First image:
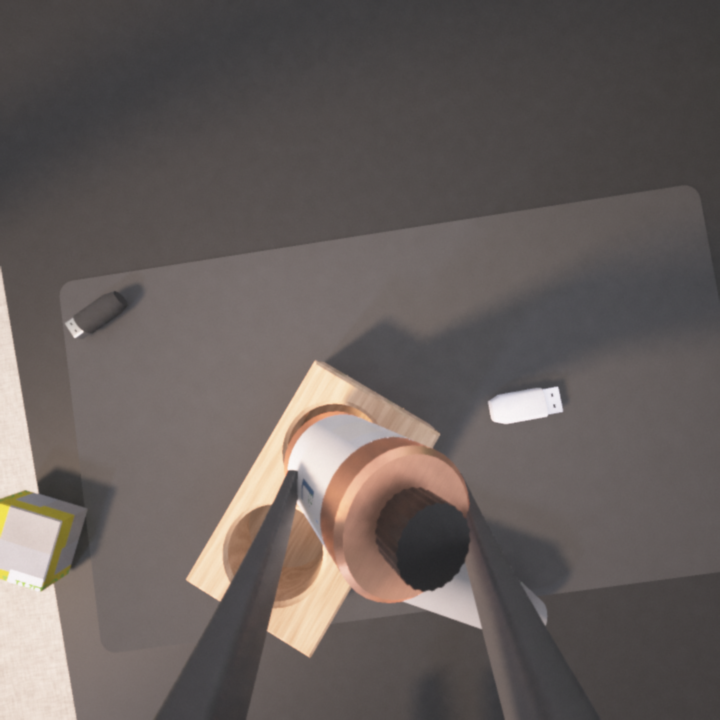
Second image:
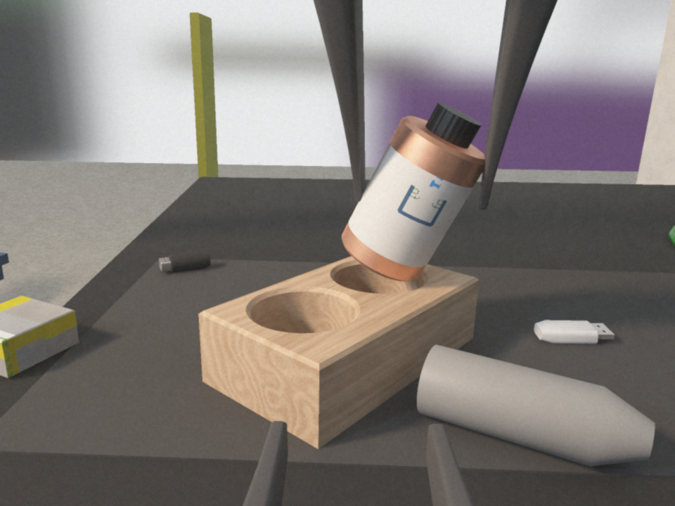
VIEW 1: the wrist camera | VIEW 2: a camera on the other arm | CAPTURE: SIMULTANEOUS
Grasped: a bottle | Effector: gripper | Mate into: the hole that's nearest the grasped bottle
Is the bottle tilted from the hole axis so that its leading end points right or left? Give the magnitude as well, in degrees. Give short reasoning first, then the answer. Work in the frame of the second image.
Leading end at (379,257)
50 mm back along its center line: (426,173)
If it were straight, that would be at (384,160)
The difference has a component of 42.5 px right
At about 2.07 px/mm, that's 42.5 / 2.07 = 20.5 mm
Its tail end leans asin(20.5 / 50) = 24° that way, so its leading end points left
Answer: 24° left

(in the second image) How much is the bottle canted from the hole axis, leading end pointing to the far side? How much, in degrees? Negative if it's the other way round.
+5
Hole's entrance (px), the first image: (334,452)
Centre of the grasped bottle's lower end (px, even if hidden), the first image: (332,459)
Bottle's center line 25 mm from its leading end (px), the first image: (352,477)
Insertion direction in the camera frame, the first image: [0.03, 0.03, 1.00]
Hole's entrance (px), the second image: (378,275)
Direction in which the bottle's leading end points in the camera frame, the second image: [-0.42, 0.82, 0.40]
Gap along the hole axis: 10.3 mm
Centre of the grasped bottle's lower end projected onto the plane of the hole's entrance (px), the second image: (378,275)
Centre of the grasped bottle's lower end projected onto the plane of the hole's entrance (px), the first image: (334,454)
